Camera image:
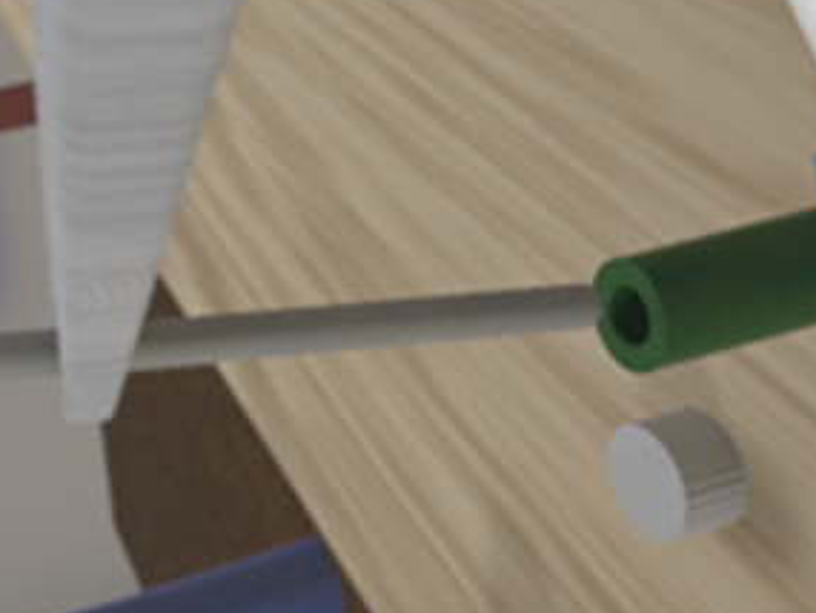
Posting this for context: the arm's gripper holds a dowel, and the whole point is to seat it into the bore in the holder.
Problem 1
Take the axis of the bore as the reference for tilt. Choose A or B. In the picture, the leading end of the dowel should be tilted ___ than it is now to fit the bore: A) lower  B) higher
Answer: B
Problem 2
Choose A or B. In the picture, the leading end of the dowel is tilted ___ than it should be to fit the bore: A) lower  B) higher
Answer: A
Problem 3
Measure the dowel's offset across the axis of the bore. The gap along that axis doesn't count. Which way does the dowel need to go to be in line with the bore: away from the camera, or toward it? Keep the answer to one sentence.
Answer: It needs to go away from the camera.
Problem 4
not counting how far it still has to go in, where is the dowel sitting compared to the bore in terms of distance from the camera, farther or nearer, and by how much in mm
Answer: nearer, 2 mm
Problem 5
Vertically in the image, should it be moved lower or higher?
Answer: Lower
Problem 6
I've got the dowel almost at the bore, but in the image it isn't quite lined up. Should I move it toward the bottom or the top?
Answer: bottom
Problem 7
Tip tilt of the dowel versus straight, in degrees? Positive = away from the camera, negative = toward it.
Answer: -4°
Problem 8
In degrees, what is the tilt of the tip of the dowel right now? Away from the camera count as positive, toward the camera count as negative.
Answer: -4°
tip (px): [600, 304]
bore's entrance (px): [627, 316]
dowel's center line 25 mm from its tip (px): [376, 324]
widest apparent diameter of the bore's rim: 63 px
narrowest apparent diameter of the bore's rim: 37 px
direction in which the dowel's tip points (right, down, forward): [0.99, -0.09, 0.09]
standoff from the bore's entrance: 4 mm
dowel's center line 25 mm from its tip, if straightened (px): [389, 360]
